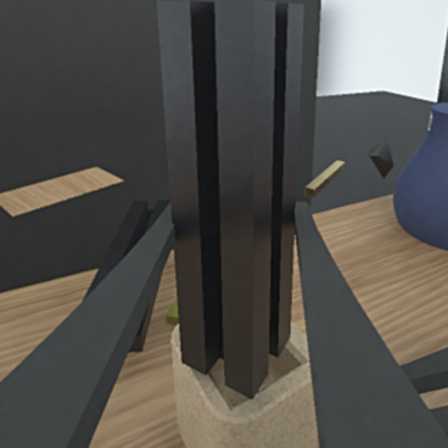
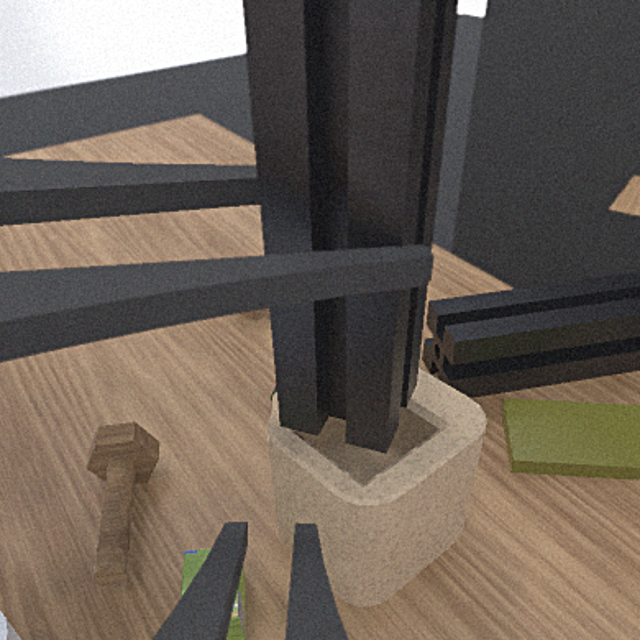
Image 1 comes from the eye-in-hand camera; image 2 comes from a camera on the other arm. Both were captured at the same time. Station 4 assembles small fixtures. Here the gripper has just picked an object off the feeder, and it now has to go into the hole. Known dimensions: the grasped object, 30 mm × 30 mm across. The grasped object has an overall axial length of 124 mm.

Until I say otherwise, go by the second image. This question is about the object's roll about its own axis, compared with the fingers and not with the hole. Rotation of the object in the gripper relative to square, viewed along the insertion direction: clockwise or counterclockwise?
Clockwise
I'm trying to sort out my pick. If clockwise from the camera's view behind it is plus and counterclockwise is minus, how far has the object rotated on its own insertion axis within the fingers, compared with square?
28°
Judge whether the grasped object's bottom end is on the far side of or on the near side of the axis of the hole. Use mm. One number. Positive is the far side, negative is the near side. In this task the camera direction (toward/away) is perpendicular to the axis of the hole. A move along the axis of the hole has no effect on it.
3
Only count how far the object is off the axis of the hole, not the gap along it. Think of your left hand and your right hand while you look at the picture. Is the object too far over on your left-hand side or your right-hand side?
It's too far over on the left-hand side.
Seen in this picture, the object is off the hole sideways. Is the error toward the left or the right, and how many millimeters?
Toward the left, 4 mm
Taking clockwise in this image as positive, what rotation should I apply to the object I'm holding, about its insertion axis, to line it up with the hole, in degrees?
+27°
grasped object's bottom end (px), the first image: (238, 349)
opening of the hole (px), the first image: (246, 351)
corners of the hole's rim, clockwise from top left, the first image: (194, 343), (257, 312), (301, 360), (232, 403)
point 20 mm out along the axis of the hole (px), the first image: (246, 309)
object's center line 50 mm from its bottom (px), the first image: (236, 233)
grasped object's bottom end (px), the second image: (350, 404)
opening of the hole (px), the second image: (363, 422)
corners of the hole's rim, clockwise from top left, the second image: (287, 420), (364, 374), (440, 424), (363, 479)
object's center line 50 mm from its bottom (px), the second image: (353, 236)
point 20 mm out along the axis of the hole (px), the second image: (365, 365)
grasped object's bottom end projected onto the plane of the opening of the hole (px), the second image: (350, 416)
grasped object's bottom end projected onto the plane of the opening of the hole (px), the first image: (238, 358)
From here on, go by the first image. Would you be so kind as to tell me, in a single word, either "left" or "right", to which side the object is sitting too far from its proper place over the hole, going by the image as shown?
left
